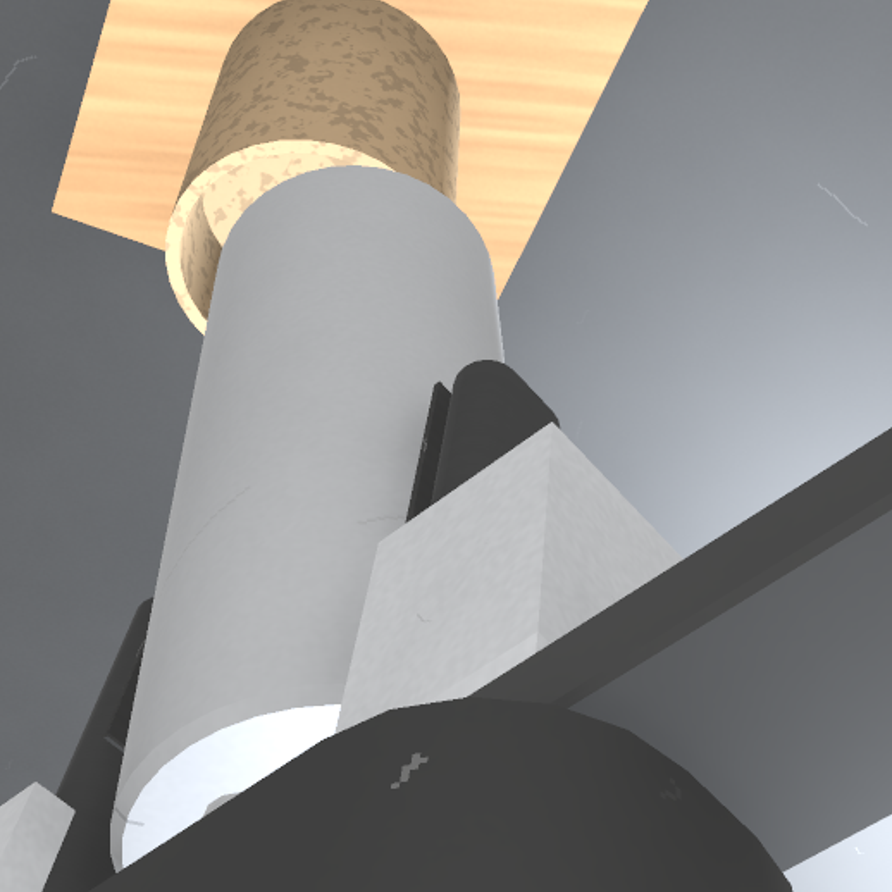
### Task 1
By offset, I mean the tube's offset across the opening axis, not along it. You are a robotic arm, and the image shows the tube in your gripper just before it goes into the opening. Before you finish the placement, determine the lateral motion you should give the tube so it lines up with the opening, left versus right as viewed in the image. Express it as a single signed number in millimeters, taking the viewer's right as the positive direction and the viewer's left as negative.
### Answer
-6 mm
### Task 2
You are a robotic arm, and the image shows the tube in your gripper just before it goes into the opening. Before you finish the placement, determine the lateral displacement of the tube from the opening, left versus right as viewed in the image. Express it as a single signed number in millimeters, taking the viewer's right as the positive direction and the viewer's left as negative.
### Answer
+6 mm
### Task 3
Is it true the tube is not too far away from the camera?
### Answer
Yes
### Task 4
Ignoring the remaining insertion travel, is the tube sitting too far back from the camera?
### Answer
No.
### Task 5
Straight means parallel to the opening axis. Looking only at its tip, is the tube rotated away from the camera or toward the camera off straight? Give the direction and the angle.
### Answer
Away from the camera, 4°
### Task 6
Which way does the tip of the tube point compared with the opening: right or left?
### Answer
Left
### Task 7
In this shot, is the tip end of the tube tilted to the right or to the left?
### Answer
It's tilted to the left.
